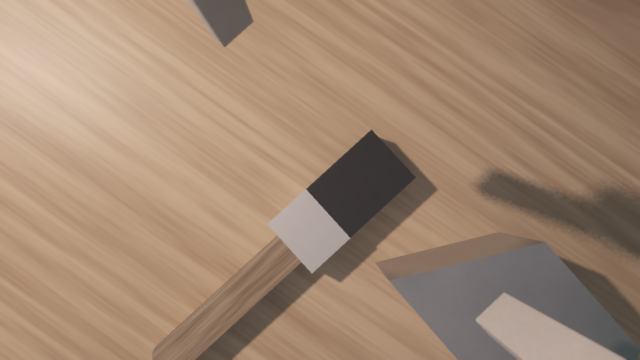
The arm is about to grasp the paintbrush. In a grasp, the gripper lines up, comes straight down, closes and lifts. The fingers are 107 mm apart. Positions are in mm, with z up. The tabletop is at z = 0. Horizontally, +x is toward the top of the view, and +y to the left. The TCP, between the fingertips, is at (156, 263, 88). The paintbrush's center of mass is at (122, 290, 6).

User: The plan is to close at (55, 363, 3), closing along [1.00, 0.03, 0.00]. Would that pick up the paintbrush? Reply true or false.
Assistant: false
